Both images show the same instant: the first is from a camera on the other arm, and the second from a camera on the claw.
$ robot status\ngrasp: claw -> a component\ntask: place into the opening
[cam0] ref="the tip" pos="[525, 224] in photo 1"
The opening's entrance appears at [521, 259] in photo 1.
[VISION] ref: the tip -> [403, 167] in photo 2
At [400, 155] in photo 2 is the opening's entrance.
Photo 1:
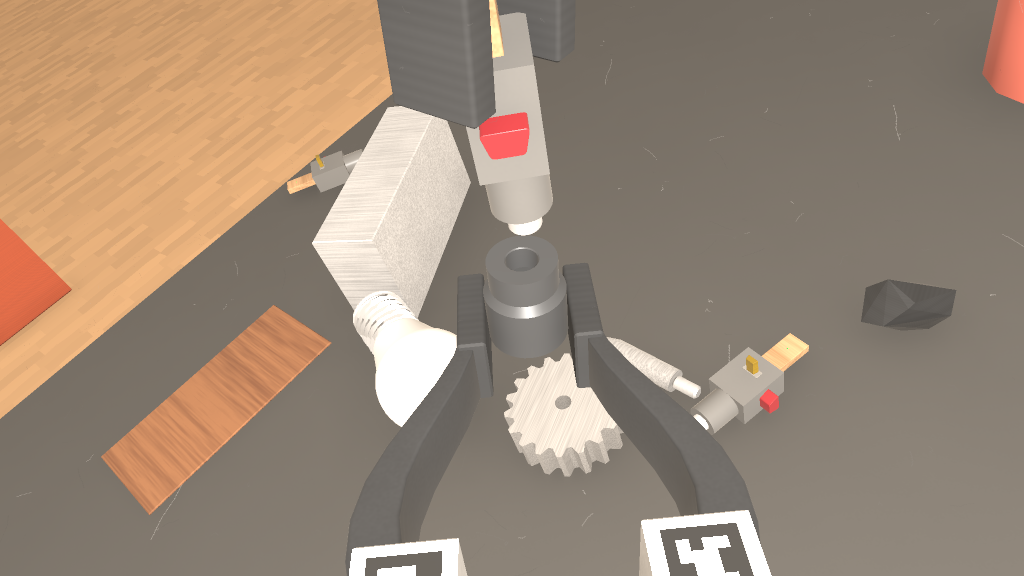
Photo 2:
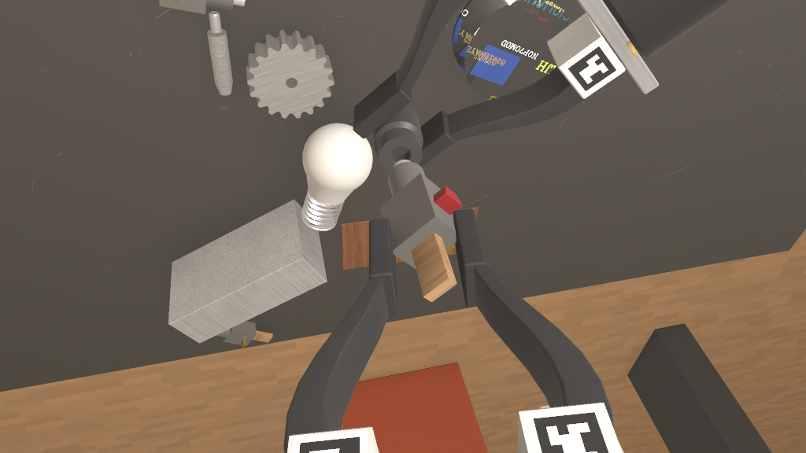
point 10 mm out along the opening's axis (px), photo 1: [517, 223]
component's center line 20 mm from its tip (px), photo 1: [510, 144]
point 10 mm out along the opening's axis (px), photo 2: [403, 170]
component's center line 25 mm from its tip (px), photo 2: [416, 212]
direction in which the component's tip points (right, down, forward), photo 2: [-0.17, -0.65, 0.74]
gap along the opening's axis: 11 mm
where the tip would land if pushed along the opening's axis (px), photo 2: [400, 151]
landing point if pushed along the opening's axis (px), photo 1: [529, 262]
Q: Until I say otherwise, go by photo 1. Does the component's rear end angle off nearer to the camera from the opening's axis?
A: yes
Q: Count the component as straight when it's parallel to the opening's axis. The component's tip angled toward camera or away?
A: away
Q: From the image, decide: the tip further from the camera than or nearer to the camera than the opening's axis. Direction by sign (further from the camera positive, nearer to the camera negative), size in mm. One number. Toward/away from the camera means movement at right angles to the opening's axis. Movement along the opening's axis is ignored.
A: -1
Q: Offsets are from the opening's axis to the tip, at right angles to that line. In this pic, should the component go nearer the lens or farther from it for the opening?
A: Farther
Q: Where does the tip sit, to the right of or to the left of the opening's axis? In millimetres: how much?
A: 2 mm right
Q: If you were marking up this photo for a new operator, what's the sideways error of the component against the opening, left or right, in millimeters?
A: Right, 2 mm
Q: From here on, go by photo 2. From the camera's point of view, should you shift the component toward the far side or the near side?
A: The far side
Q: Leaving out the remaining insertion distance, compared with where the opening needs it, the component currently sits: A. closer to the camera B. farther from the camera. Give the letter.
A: A
